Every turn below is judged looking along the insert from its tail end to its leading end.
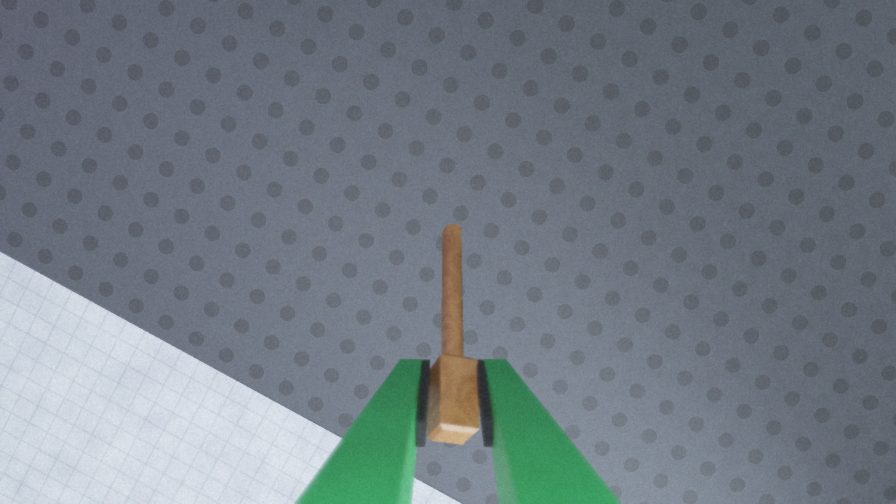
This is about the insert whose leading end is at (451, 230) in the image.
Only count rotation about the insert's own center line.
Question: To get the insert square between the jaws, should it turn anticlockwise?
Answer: Yes
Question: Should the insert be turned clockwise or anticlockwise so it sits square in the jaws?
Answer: Anticlockwise
